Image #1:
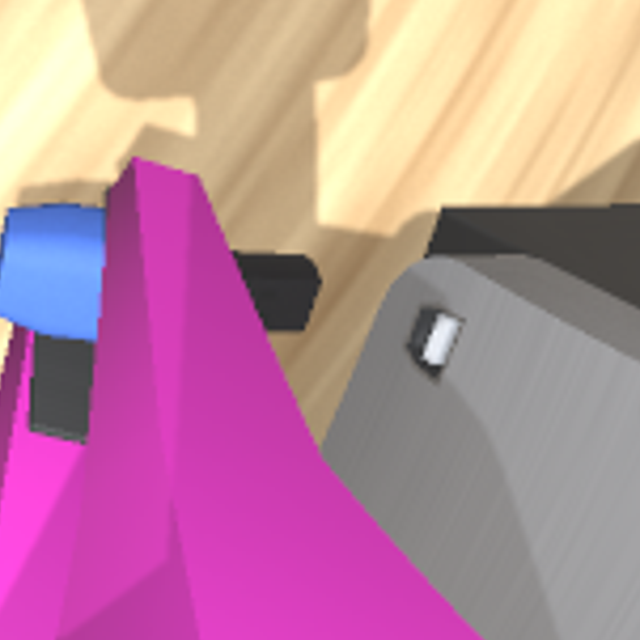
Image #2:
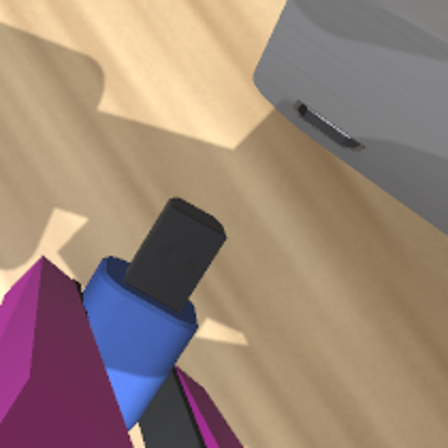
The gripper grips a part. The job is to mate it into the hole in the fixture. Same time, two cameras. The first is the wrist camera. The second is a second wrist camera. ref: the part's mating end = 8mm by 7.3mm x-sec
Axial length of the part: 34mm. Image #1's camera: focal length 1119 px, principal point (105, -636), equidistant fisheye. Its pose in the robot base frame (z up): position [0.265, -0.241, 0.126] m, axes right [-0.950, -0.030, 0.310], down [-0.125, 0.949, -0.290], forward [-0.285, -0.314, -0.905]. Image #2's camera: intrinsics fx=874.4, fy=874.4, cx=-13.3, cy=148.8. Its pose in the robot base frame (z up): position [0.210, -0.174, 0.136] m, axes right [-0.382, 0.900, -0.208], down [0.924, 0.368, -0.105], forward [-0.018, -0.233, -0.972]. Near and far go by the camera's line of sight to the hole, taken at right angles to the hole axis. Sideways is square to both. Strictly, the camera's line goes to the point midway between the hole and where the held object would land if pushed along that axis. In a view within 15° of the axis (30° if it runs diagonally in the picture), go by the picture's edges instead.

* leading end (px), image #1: (307, 289)
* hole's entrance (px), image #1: (431, 339)
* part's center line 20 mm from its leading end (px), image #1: (131, 277)
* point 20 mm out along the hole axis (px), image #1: (287, 341)
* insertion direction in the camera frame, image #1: [0.91, 0.38, 0.19]
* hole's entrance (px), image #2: (326, 127)
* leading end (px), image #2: (197, 213)
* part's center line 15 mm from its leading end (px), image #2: (139, 307)
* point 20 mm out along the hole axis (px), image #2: (224, 254)
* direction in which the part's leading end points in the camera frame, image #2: [0.46, -0.85, -0.24]
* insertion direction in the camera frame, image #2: [0.62, -0.79, -0.05]
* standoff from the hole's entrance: 17.9 mm
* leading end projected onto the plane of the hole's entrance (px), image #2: (284, 104)
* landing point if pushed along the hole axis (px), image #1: (432, 291)
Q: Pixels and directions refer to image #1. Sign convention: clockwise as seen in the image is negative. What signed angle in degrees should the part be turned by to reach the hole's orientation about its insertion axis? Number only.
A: 11
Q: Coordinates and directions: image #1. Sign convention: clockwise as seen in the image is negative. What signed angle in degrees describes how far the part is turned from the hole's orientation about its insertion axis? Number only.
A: -11
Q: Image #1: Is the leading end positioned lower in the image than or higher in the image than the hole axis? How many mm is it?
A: 6.4 mm higher
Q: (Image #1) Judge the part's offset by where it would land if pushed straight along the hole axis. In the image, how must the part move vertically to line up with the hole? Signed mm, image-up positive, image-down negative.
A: -6.4 mm
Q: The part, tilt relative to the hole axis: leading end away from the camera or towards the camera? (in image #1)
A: towards
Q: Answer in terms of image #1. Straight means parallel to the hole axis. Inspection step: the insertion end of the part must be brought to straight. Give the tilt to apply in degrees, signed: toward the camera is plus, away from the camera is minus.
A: -15°
